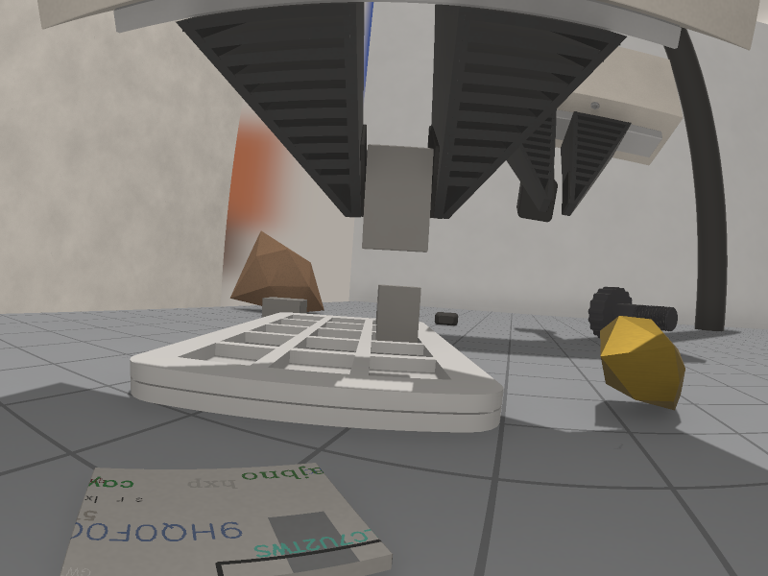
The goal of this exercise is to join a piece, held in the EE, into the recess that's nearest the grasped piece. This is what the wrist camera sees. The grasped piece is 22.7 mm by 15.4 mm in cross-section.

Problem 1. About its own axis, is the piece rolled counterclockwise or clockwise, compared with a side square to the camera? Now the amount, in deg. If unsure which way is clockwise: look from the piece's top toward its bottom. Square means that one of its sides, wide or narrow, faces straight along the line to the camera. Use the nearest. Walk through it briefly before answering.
Across its bottom, its midline runs from [363, 246] to [422, 250]
Square to the camera, that would run from [363, 246] to [423, 250]
So it's rolled about 2° counterclockwise
Answer: 2 deg counterclockwise
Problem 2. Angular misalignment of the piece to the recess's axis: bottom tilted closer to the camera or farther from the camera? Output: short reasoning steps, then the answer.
If it were straight, the piece would be seen about 95° from end-on
It's seen about 88° from end-on
Its top leans 95 - 88 = 7° closer to the camera, so its bottom points farther from the camera
Answer: farther
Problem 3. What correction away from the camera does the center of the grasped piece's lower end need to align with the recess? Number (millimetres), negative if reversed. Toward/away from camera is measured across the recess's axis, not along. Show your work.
Bottom at [393, 248], recess at [406, 366]
Gap along the axis ≈ 30.1 mm
Pushed straight in, it lands at [385, 363]
Its miss has a component of 1.9 px farther from the camera
Scale that way ≈ 0.71 px/mm
Offset = 1.9 / 0.71 = 2.7 mm
Answer: -2.7
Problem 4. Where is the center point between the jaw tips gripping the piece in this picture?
[396, 203]
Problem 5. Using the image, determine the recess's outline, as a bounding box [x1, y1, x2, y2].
[368, 356, 451, 379]
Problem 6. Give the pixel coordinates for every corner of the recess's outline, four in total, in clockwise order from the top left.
[370, 356], [435, 359], [451, 379], [368, 375]
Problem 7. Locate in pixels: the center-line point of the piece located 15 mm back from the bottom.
[396, 191]
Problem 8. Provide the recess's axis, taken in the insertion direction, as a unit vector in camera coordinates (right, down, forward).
[-0.07, 1.00, 0.01]
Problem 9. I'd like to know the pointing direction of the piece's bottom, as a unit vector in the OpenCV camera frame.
[-0.06, 0.99, 0.13]
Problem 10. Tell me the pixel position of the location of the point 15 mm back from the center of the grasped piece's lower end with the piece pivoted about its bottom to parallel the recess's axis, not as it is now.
[397, 192]
